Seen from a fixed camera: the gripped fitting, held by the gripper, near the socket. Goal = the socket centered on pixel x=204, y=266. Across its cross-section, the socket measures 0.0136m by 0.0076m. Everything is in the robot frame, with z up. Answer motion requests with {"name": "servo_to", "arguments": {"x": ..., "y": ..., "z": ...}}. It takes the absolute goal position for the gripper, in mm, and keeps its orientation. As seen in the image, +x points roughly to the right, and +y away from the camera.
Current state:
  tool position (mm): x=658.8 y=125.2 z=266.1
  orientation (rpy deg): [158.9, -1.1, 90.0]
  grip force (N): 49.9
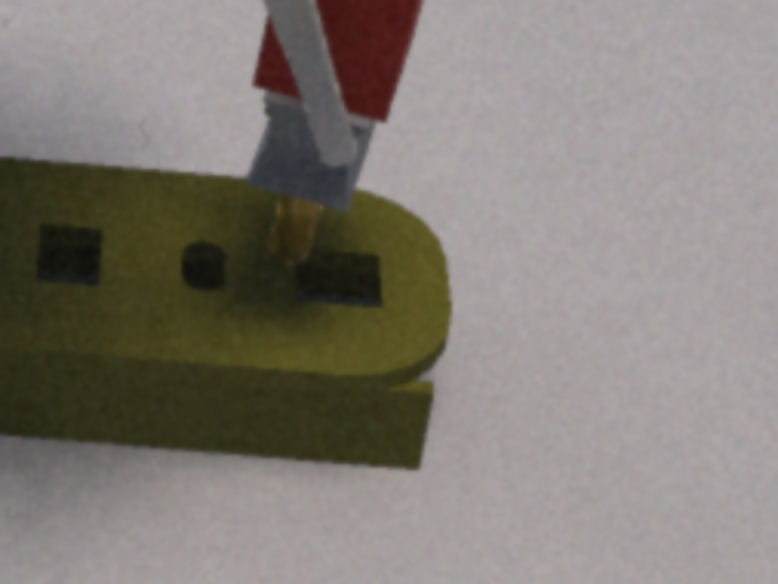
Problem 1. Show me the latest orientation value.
[158.9, -1.1, 90.0]
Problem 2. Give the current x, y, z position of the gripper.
x=658.8 y=125.2 z=266.1
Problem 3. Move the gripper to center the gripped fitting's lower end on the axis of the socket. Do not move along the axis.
{"name": "servo_to", "arguments": {"x": 644.4, "y": 124.6, "z": 266.1}}
